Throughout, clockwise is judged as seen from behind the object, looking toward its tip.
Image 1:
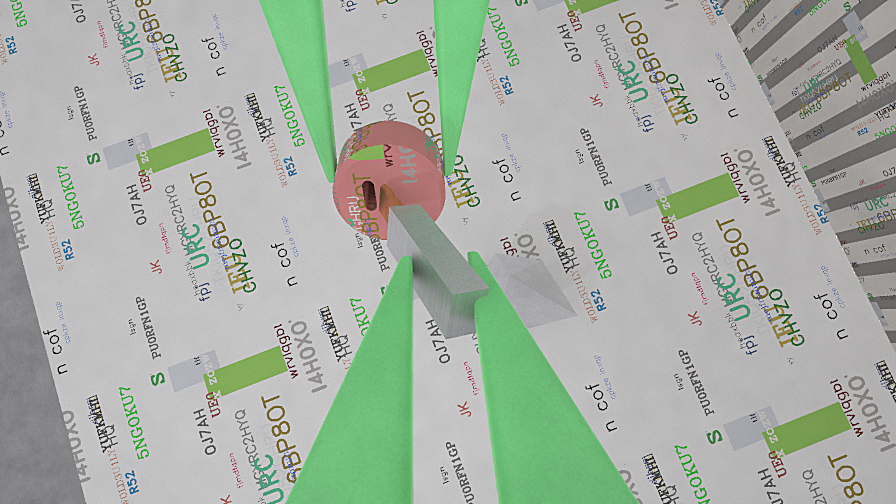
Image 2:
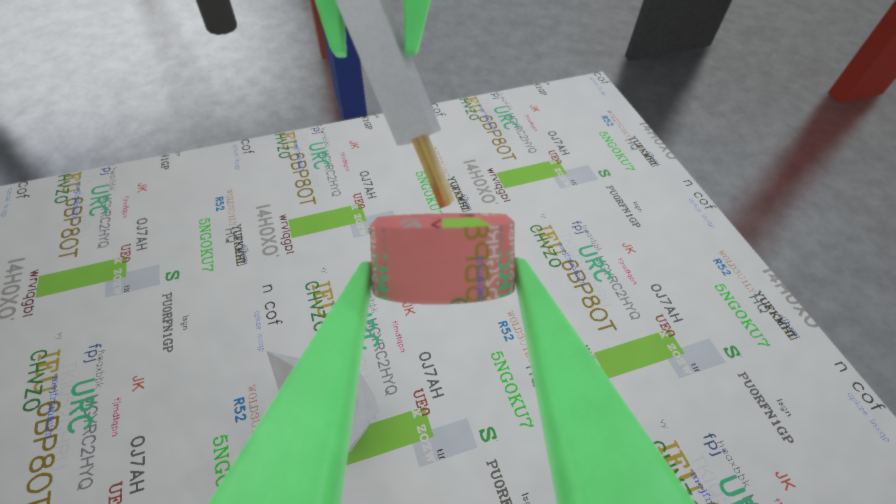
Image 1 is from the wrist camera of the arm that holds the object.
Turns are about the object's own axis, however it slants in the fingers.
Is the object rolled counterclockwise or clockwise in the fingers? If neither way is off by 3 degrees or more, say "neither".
Clockwise

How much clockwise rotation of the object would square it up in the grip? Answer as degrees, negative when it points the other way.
-10
